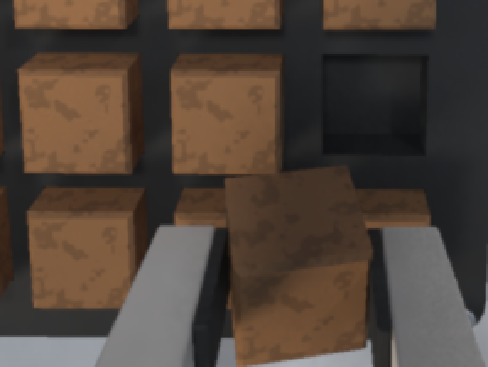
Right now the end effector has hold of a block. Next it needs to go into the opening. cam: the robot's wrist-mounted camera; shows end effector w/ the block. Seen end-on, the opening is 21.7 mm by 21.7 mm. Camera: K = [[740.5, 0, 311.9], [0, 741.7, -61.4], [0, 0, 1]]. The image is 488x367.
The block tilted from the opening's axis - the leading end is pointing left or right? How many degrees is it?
left, 10 deg
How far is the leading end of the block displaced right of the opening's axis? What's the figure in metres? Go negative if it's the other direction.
-0.0176
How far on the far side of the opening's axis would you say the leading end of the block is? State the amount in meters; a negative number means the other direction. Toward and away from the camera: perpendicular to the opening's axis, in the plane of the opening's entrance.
0.0108
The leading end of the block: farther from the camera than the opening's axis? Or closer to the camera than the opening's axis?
farther
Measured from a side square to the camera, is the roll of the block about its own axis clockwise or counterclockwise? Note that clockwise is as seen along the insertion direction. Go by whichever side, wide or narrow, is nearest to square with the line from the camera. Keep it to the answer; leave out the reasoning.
clockwise
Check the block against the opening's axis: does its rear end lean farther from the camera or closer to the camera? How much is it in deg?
farther, 15 deg
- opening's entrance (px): [374, 105]
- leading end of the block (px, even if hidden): [285, 214]
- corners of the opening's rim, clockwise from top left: [321, 54], [428, 54], [425, 155], [321, 154]
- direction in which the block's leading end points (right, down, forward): [-0.17, -0.40, 0.90]
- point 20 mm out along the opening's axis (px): [382, 148]
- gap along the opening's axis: 0.0227 m
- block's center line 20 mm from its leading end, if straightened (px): [279, 284]
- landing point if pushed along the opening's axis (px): [290, 157]
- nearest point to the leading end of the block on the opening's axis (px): [383, 154]
